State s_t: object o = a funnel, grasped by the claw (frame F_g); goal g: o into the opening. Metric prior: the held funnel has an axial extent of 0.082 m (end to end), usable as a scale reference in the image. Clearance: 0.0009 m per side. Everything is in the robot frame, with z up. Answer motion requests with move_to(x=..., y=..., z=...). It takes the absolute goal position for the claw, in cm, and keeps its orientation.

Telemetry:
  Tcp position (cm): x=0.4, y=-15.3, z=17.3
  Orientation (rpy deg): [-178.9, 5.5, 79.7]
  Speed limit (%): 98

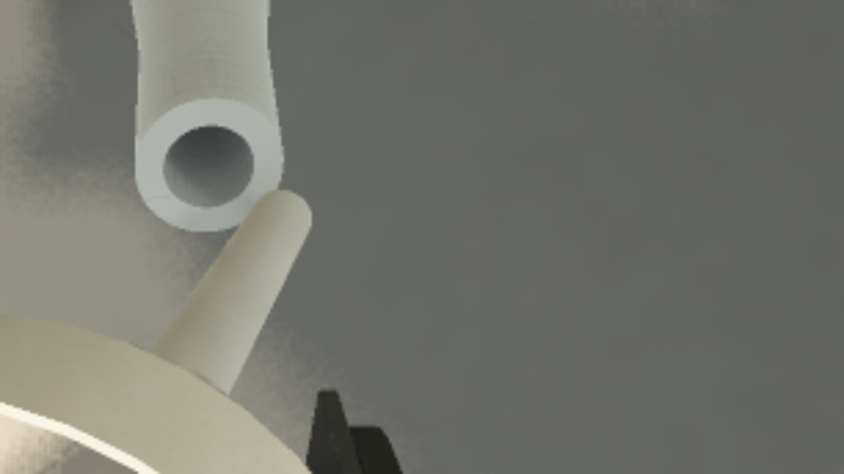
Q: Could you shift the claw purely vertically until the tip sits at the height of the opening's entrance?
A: move_to(x=0.4, y=-15.3, z=17.0)
